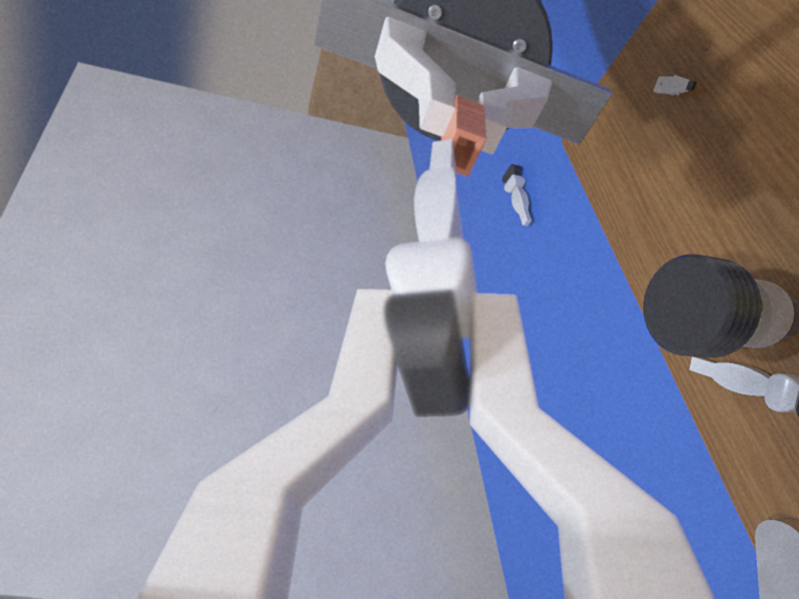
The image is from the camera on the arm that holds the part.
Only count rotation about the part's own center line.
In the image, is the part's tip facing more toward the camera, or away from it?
away

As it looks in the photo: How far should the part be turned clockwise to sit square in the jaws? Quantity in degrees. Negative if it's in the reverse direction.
10.5
